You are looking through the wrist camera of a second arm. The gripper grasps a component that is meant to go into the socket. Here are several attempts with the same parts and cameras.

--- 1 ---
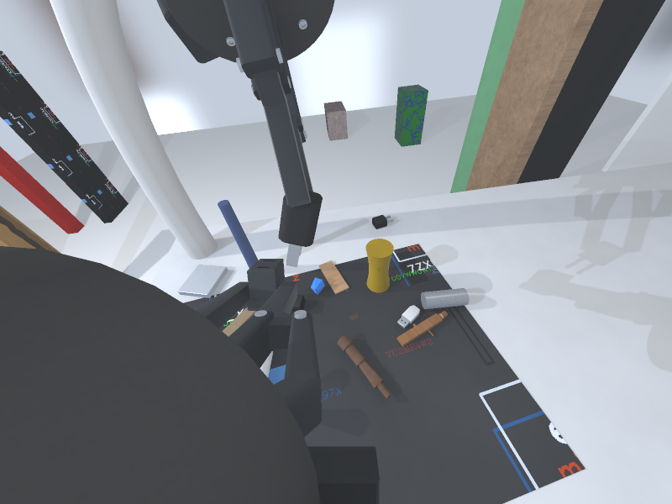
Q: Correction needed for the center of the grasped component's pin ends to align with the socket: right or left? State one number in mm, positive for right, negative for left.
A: -15
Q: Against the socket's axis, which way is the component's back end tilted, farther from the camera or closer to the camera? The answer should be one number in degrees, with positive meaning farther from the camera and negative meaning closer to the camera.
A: -18
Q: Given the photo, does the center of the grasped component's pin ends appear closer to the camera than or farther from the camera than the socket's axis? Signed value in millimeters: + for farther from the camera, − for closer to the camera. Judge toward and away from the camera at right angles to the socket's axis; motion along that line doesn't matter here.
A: -5

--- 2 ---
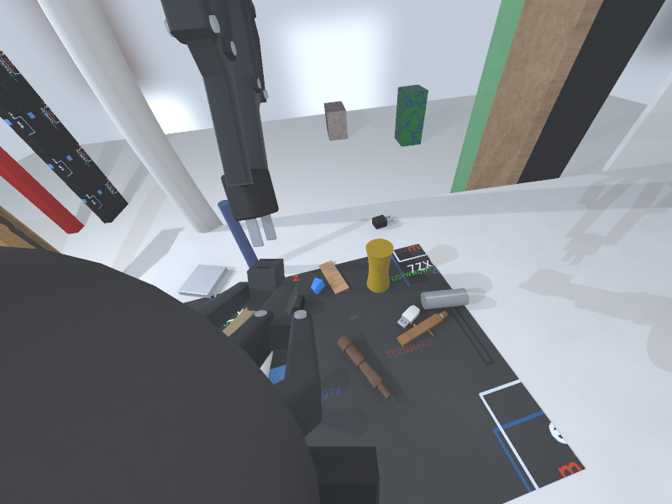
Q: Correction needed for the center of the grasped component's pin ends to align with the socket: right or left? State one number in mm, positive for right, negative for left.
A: -1
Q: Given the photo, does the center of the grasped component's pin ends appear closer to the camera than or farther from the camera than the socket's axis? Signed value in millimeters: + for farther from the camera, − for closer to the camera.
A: -2

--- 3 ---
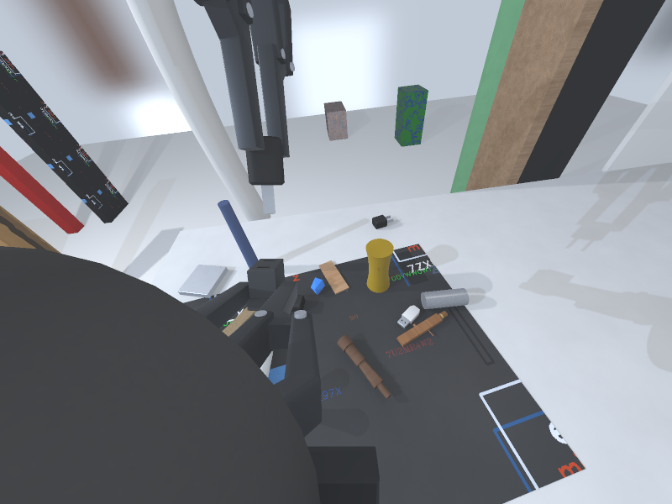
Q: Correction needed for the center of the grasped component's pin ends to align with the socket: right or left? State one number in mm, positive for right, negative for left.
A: -4
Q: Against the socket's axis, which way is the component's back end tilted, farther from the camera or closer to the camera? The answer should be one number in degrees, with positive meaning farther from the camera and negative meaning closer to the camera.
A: 0
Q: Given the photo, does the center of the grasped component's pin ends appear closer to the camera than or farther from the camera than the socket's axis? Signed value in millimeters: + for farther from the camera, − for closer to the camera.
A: +4
